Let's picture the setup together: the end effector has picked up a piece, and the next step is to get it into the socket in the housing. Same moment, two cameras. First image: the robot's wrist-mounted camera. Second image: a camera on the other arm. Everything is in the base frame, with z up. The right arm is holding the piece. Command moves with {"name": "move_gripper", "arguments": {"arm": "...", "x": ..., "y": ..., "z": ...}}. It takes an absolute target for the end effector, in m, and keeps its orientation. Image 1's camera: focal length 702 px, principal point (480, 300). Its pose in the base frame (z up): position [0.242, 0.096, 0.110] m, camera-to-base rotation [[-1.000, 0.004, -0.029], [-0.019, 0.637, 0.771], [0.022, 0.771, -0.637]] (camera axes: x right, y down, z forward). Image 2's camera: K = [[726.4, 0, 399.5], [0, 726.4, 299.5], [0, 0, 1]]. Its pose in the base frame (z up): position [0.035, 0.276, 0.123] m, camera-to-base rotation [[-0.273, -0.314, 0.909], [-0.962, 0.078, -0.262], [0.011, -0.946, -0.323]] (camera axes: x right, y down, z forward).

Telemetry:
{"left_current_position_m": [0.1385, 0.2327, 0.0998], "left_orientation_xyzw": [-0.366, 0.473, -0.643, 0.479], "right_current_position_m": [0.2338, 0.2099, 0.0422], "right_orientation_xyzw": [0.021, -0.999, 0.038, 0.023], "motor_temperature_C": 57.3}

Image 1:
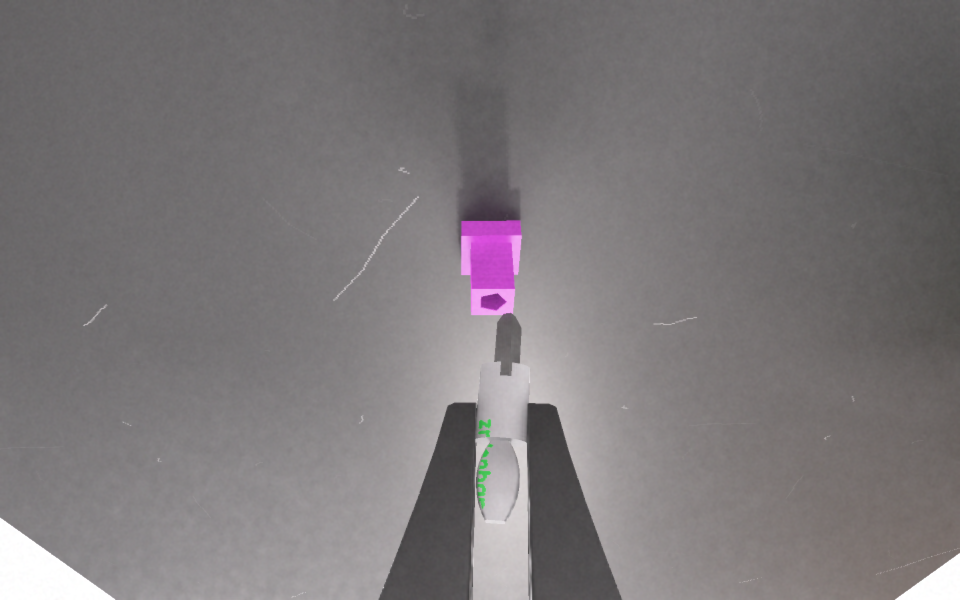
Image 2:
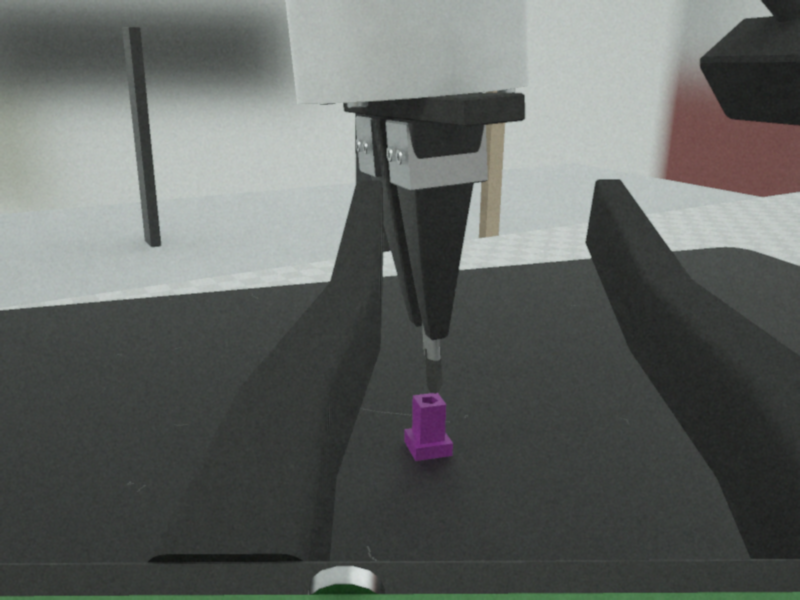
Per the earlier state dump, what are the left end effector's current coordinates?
[0.1385, 0.2327, 0.0998]
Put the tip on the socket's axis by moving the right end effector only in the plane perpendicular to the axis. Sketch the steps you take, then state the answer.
Now at [0.2338, 0.2099, 0.0422]
Move by [0.0032, 0.0006, 0.0000]
x: 0.2338 + 0.0032 = 0.2370
y: 0.2099 + 0.0006 = 0.2105
z: 0.0422 + 0.0000 = 0.0422
Answer: {"name": "move_gripper", "arguments": {"arm": "right", "x": 0.2370, "y": 0.2105, "z": 0.0422}}
